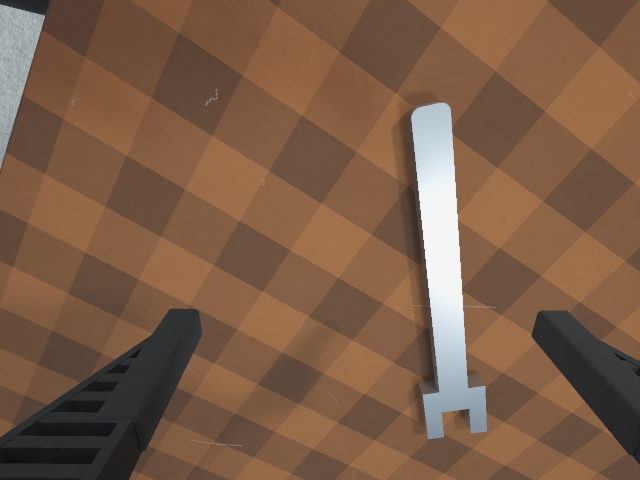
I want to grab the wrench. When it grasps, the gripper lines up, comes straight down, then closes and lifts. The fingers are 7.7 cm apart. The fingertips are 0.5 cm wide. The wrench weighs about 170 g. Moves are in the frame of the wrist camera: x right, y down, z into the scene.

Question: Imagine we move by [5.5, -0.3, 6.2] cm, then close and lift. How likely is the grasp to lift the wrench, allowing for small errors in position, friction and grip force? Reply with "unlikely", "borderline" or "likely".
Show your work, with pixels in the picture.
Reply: Open fingertips: [386, 280] and [578, 280]
Their height above the table: 1.6 cm
Way in: clear.
Between the pads: nothing. They close 0.8 cm short of it.
Answer: unlikely

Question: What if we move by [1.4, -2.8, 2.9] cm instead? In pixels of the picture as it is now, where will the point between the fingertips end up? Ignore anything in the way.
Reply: [399, 213]

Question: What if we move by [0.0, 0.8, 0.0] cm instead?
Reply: [366, 359]

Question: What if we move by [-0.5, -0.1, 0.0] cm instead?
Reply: [344, 319]

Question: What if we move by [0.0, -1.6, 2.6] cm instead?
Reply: [355, 249]
